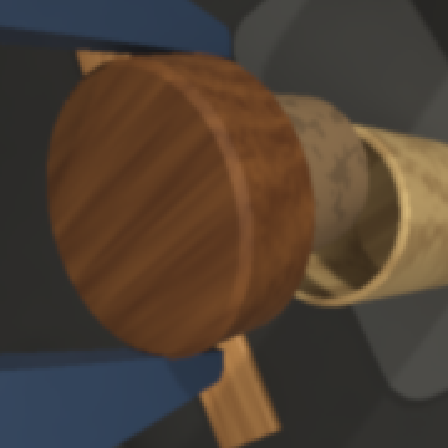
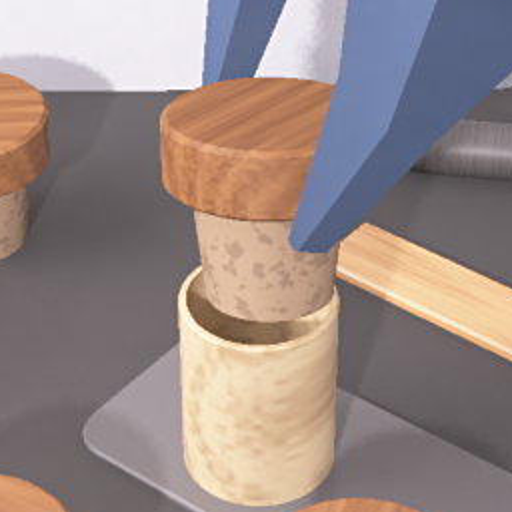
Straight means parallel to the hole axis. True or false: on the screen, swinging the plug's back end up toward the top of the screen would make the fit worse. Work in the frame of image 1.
False
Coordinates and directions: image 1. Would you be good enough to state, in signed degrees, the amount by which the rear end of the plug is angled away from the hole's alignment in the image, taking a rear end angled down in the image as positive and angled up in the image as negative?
+11°
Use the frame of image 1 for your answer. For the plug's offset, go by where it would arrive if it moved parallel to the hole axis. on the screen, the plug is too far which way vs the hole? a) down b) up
b
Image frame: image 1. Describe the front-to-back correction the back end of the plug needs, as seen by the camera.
Leaning toward the camera
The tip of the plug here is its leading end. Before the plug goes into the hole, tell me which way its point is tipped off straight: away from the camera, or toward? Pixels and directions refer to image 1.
Toward
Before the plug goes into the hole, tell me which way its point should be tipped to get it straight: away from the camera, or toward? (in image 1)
Away
